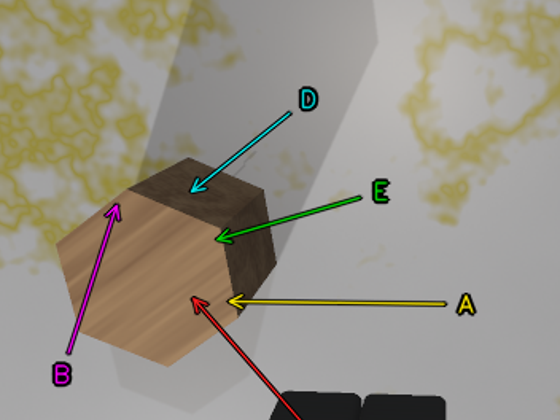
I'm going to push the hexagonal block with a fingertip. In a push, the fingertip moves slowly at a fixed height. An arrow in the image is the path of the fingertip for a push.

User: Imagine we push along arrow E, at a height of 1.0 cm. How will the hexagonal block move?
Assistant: It slides along with almost no turn.
